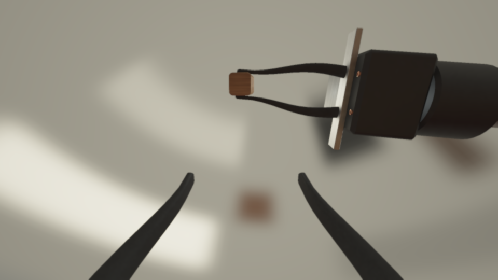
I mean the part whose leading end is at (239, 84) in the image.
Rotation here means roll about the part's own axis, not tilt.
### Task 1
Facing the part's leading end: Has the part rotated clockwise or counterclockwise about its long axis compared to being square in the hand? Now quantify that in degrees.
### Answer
Counterclockwise, 5 degrees
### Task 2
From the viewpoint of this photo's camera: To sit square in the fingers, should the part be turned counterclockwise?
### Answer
No
